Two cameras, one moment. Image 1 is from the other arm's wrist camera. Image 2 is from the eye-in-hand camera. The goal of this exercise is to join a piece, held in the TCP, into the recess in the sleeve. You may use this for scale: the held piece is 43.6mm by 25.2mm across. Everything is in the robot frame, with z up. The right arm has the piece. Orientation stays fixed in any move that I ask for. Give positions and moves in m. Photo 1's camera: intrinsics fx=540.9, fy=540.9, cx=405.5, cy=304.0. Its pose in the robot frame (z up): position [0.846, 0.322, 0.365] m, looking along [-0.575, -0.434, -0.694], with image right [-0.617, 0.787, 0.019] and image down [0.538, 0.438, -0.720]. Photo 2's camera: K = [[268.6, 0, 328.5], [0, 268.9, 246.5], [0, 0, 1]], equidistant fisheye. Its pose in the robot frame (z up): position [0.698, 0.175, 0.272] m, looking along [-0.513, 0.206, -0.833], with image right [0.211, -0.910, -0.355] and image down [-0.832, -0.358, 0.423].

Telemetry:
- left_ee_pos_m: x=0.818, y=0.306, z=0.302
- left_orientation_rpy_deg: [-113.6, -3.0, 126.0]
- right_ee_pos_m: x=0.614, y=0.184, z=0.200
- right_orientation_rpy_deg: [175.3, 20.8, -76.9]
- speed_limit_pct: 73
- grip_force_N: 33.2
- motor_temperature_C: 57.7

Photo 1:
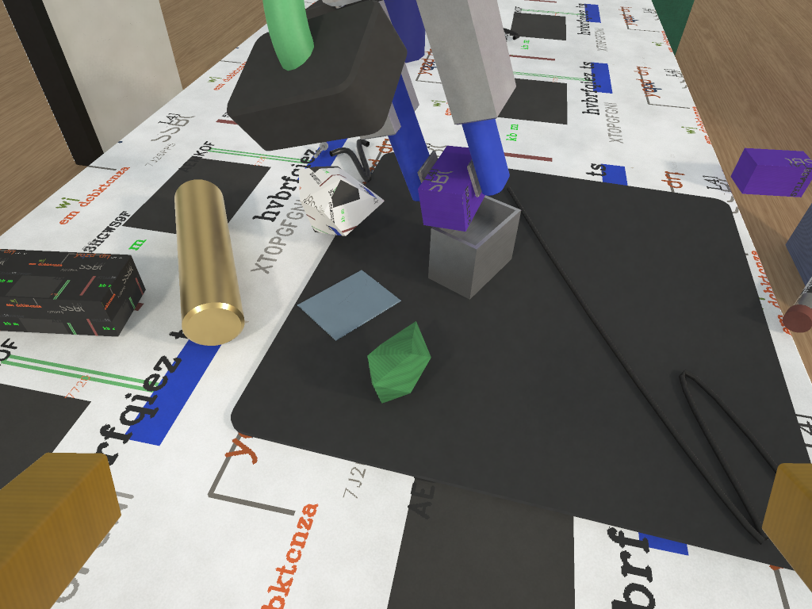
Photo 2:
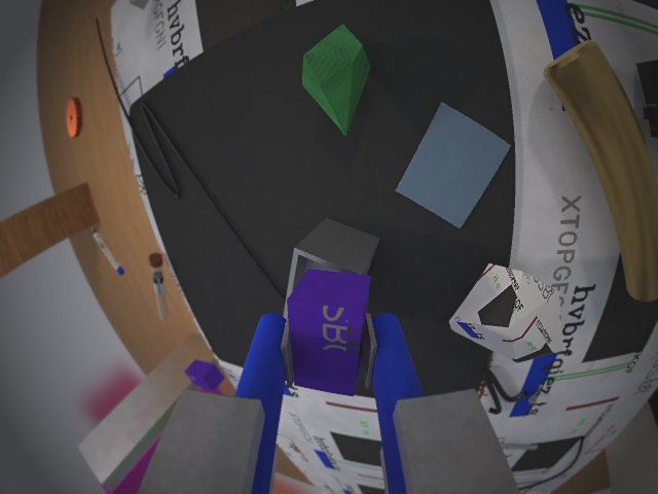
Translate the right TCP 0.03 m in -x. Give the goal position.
x=0.584, y=0.184, z=0.200
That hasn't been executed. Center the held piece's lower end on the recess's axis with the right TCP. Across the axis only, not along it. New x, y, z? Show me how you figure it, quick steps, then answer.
Now at x=0.614, y=0.184, z=0.200
Move by x=-0.003, y=0.012, z=0.000
x: 0.614 - 0.003 = 0.611
y: 0.184 + 0.012 = 0.196
z: 0.200 + 0.000 = 0.200
So: x=0.611, y=0.196, z=0.200
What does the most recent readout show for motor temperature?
57.7 C
